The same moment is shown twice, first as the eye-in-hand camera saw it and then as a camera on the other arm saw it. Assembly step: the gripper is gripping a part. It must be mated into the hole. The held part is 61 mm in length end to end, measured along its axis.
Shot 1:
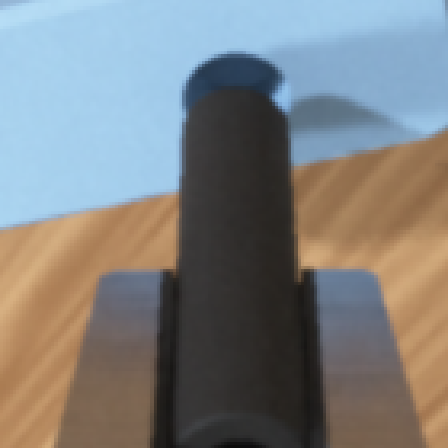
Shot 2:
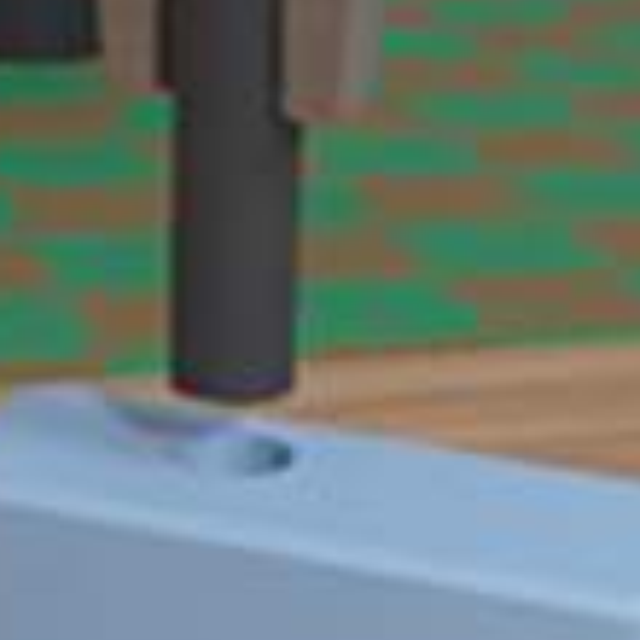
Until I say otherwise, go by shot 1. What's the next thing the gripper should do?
It's lined up and straight, so push it straight in.
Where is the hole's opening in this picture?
(236,99)
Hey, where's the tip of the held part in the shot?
(235,133)
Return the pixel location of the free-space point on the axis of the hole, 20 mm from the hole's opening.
(237,183)
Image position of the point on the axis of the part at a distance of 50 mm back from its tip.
(239,390)
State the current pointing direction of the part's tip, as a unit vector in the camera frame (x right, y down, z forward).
[0.00, -0.60, 0.80]
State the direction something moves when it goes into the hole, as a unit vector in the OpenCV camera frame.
[0.00, -0.60, 0.80]
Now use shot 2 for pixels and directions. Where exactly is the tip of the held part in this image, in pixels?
(231,384)
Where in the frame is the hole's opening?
(229,453)
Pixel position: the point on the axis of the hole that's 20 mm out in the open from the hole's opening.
(234,287)
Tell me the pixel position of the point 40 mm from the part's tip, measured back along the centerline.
(240,36)
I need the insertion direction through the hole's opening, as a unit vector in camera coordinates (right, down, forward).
[-0.04, 0.91, 0.41]
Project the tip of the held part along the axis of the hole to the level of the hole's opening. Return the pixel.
(229,454)
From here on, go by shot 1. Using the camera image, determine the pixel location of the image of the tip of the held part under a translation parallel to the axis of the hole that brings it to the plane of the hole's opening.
(235,99)
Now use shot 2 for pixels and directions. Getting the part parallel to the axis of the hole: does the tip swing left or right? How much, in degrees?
0°
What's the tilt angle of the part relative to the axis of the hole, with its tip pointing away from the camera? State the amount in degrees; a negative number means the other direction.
0
